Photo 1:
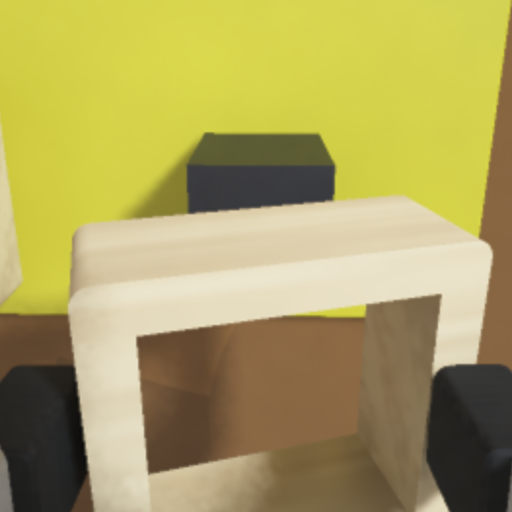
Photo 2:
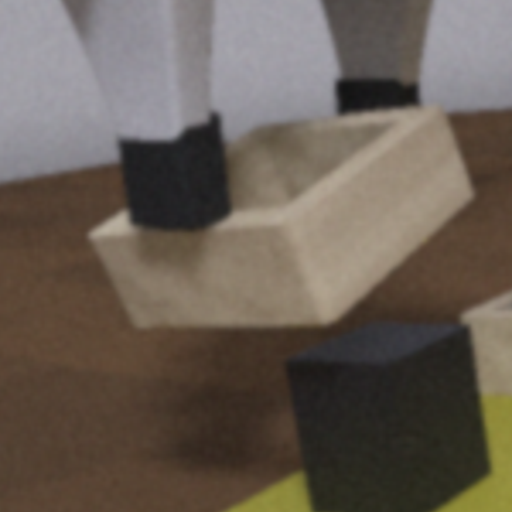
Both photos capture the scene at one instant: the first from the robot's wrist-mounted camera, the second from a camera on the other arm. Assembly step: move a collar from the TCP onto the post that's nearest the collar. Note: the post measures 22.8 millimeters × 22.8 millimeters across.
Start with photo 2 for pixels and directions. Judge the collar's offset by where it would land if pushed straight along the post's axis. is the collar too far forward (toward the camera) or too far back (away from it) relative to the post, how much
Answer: too far back, 9.5 mm
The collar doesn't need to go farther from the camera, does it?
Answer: No, it doesn't.
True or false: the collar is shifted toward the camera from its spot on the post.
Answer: False
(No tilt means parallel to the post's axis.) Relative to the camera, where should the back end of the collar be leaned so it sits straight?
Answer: Away from the camera
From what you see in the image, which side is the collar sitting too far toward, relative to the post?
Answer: The left
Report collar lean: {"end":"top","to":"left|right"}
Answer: {"end":"top","to":"left"}
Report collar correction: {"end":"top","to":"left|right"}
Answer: {"end":"top","to":"right"}
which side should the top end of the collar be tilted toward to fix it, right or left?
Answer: right
